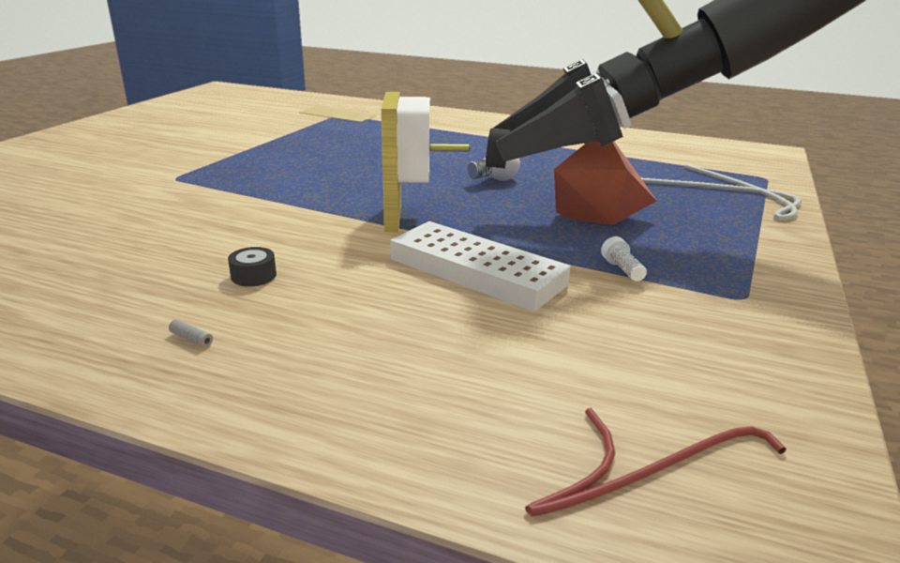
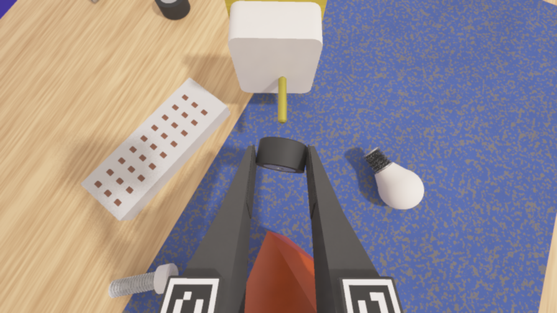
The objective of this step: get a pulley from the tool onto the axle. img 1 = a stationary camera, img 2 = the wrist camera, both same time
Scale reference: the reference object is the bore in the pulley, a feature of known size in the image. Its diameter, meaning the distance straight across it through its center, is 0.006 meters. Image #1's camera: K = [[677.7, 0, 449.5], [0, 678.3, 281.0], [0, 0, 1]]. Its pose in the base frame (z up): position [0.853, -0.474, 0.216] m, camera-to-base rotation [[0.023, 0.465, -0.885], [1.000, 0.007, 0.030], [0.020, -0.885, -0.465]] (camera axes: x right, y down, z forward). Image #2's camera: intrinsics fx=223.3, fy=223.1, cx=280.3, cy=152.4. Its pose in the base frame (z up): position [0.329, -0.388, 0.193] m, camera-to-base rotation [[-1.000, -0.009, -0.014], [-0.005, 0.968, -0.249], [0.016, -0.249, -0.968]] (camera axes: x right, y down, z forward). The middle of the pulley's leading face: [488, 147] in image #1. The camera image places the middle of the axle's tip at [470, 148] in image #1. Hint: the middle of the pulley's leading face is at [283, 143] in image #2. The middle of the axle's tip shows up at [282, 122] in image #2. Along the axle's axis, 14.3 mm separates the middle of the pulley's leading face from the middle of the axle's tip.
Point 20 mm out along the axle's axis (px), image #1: [495, 148]
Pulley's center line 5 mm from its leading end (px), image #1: [494, 147]
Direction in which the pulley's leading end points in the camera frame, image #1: [-0.99, -0.14, 0.09]
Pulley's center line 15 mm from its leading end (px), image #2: [279, 167]
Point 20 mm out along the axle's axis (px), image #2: [282, 152]
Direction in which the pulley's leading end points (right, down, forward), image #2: [0.18, -0.97, 0.19]
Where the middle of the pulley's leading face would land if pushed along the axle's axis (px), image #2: [284, 122]
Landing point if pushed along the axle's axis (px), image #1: [470, 146]
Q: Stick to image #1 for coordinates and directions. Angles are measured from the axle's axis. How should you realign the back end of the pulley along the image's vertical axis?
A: Tilt it up
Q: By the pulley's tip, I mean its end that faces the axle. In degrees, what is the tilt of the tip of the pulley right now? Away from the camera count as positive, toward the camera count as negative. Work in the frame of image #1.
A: +8°
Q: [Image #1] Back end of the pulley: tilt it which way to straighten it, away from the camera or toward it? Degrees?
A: Away from the camera, 8°
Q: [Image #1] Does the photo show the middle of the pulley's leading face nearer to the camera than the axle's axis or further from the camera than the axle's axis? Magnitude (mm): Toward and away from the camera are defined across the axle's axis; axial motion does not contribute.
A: Further, 0.8 mm
